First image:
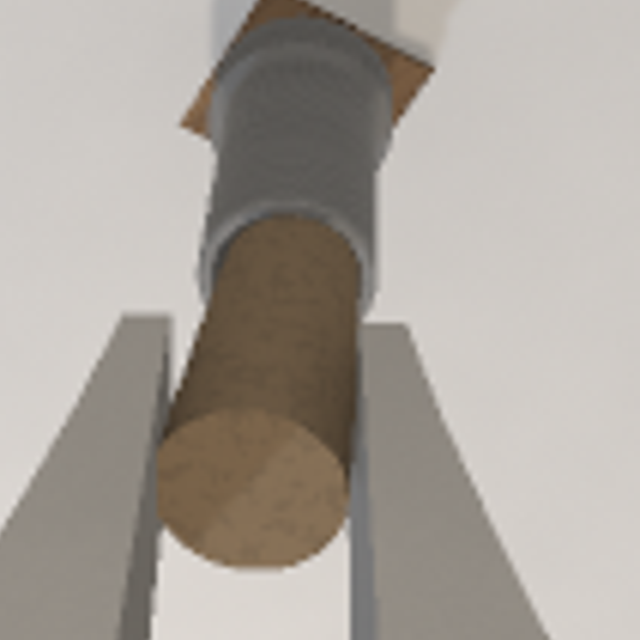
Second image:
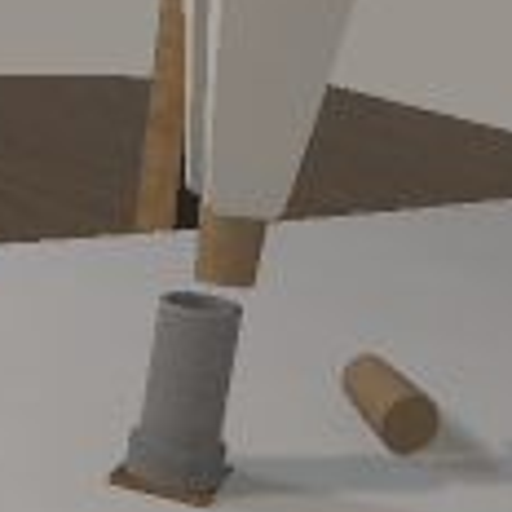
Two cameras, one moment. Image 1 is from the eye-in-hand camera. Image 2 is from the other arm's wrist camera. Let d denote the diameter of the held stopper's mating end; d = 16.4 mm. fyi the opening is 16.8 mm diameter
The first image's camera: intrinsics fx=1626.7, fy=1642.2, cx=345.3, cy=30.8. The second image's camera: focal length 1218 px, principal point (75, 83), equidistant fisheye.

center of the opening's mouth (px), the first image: (287, 280)
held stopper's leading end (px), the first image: (292, 275)
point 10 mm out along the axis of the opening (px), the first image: (282, 335)
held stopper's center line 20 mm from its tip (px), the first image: (268, 393)
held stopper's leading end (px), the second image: (224, 281)
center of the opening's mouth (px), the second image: (201, 302)
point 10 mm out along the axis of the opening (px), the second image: (207, 261)
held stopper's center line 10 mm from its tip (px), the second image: (230, 239)
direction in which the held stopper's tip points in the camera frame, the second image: [-0.13, 0.99, 0.00]
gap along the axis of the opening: 6 mm
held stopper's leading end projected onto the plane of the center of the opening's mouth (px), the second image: (220, 304)
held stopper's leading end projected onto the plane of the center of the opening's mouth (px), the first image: (294, 246)
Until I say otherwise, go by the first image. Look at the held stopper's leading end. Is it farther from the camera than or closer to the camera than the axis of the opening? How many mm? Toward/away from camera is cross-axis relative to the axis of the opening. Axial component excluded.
4 mm closer
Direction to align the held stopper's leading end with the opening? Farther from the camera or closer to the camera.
farther
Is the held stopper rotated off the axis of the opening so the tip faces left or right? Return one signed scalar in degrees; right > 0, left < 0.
3.8
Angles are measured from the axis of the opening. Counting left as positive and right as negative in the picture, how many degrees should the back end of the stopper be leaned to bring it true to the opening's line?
-3.8°
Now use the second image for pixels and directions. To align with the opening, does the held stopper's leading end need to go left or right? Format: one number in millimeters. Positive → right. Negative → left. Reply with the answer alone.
-4
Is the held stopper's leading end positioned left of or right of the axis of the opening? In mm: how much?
4 mm right
